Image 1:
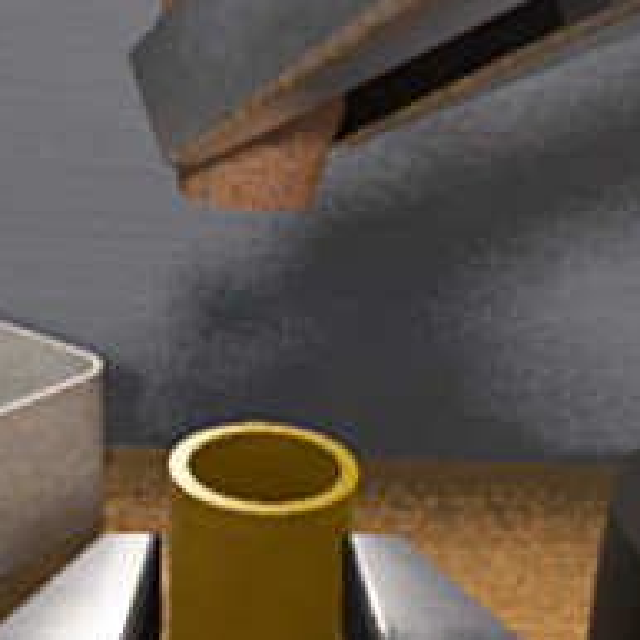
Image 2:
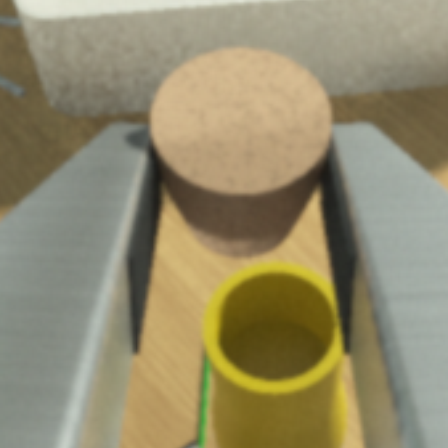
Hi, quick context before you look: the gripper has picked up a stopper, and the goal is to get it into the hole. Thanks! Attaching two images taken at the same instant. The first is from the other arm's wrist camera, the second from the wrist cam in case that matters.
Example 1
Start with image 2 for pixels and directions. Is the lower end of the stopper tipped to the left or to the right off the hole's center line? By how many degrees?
3° left

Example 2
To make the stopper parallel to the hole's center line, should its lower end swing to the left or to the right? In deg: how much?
3° right

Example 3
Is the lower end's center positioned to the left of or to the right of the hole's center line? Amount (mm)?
4.5 mm left

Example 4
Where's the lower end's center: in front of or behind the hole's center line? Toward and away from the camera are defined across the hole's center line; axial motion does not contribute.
Behind

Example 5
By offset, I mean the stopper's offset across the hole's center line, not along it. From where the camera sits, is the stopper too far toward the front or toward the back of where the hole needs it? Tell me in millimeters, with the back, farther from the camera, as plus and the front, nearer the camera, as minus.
+2.4 mm
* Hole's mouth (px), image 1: (264, 465)
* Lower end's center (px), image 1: (246, 194)
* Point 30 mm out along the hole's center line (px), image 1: (274, 281)
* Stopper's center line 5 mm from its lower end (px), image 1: (249, 157)
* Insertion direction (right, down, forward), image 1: [-0.05, 0.90, 0.43]
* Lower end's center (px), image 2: (241, 208)
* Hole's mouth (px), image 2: (275, 325)
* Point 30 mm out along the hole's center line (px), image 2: (271, 256)
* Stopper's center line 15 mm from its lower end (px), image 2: (241, 156)
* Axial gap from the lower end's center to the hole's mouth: 42.9 mm
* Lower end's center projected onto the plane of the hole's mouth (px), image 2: (252, 316)
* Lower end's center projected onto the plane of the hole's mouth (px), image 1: (234, 470)
